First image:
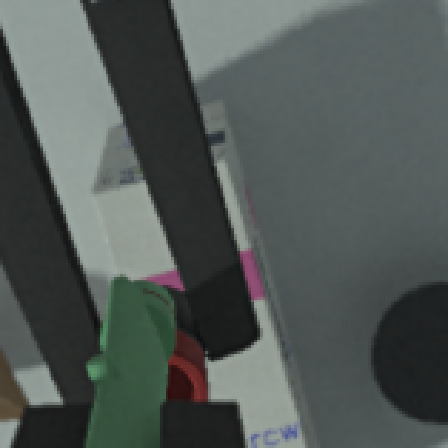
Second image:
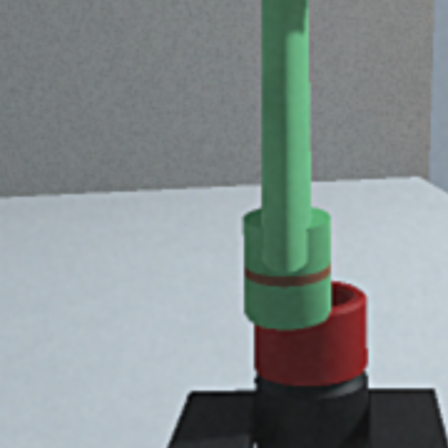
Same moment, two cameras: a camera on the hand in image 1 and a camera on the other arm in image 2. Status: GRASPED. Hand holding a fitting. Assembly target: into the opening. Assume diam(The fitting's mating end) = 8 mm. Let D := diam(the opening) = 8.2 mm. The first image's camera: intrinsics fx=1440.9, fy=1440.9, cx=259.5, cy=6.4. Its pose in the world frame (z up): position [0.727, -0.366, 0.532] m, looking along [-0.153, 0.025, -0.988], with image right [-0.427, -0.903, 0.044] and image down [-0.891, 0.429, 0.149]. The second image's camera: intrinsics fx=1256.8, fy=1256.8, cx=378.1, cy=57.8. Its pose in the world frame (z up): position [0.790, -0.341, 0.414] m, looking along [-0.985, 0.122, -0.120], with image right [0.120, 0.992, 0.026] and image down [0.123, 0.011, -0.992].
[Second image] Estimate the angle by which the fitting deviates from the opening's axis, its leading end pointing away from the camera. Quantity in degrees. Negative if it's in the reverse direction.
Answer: +3
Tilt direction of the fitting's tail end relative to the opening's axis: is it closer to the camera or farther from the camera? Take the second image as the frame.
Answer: Closer
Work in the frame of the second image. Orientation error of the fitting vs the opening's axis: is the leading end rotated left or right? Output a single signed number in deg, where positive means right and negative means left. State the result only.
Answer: -1
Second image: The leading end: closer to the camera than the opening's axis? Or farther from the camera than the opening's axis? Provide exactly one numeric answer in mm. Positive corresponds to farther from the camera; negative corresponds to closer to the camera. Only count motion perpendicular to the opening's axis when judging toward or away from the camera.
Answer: -10.8
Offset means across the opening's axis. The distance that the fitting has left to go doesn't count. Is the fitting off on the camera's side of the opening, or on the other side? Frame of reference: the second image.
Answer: the camera's side
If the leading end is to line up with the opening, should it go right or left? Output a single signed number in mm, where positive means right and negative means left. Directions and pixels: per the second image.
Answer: +2.2
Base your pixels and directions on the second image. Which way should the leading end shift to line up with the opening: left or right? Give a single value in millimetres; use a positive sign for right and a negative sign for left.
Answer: +2.2
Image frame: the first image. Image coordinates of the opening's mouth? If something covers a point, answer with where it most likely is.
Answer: (160, 397)
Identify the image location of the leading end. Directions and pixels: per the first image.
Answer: (140, 313)
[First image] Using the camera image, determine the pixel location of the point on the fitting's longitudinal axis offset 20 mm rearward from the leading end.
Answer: (134, 375)
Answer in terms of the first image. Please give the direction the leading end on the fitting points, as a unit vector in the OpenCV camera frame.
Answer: [-0.05, -0.10, 0.99]
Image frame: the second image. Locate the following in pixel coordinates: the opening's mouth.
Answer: (310, 295)
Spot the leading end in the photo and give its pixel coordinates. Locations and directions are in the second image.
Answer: (287, 314)
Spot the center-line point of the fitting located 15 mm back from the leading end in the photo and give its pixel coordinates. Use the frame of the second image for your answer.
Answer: (286, 156)
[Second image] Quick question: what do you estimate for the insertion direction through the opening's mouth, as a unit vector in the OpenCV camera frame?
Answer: [0.01, 0.99, 0.12]
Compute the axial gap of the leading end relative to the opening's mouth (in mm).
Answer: 1.7
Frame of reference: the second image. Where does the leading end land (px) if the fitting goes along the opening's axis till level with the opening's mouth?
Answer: (287, 331)
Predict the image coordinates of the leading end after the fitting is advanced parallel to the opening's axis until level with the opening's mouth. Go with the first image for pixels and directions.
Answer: (140, 308)
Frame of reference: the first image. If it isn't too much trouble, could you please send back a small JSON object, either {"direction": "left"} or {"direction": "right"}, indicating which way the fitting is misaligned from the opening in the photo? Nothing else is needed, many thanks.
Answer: {"direction": "left"}
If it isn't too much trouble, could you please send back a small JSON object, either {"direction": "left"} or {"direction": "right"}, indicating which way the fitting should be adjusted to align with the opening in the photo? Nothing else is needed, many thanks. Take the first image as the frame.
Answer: {"direction": "right"}
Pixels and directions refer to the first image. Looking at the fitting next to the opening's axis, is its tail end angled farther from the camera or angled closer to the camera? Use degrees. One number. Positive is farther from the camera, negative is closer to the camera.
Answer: -2
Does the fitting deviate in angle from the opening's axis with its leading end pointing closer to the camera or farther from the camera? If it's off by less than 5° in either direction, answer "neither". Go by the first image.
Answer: neither
